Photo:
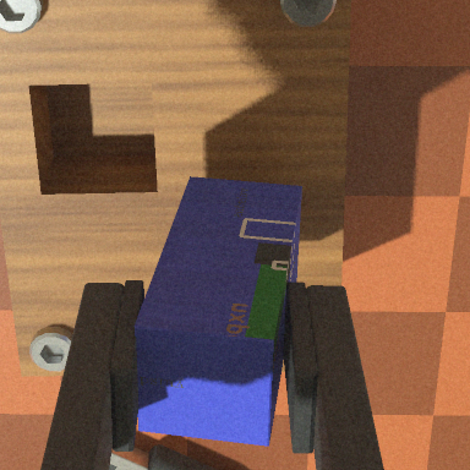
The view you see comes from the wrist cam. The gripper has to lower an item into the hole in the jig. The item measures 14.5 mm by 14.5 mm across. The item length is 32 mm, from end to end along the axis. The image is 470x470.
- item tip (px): (244, 228)
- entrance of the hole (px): (94, 140)
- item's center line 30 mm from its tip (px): (206, 374)
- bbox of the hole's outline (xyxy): [28, 82, 157, 194]
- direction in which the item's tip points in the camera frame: [0.16, -0.50, 0.85]
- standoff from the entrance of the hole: 6 mm
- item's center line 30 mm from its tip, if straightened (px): (250, 365)
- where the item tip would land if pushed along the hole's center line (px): (243, 206)

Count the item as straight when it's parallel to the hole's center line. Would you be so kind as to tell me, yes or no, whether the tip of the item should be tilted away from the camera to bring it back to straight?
Yes

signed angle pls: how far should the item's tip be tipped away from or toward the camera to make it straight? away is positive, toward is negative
+4°

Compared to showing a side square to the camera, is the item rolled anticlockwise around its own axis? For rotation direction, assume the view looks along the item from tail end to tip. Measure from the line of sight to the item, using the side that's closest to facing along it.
yes

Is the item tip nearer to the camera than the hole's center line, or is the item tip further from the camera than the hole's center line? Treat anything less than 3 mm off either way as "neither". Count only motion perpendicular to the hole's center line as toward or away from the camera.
further

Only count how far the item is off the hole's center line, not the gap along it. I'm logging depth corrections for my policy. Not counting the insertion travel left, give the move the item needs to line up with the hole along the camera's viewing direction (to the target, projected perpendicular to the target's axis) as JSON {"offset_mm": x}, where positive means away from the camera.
{"offset_mm": -8}

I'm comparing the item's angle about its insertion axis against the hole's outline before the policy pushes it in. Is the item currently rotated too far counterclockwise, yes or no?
No.

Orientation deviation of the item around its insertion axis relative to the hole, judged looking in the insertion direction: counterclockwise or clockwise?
clockwise

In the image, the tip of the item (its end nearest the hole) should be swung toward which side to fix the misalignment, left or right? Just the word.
left

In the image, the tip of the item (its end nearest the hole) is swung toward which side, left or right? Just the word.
right
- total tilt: 9°
